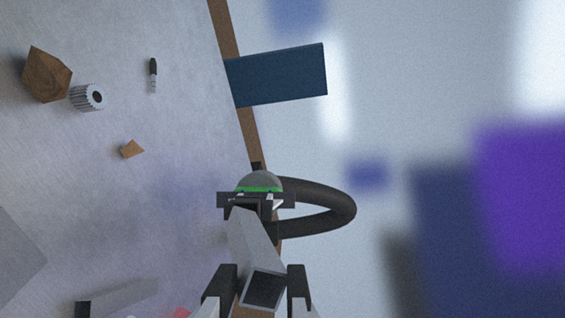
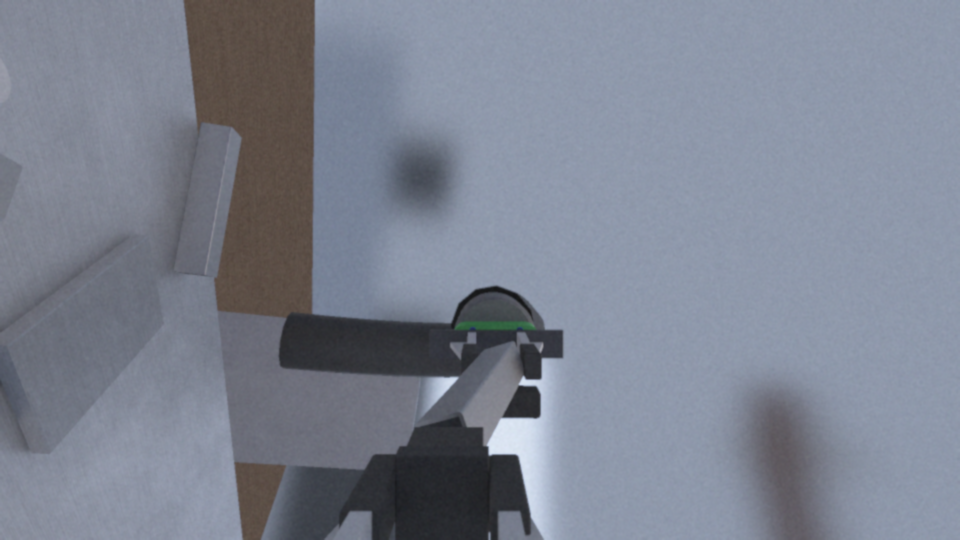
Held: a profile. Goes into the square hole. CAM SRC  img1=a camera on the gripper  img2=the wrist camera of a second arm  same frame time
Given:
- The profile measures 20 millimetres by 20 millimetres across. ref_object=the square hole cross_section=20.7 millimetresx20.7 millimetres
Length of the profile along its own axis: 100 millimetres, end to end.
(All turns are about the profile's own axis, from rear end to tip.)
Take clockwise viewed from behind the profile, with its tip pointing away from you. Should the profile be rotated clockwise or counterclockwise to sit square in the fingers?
counterclockwise

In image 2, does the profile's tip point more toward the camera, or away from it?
toward
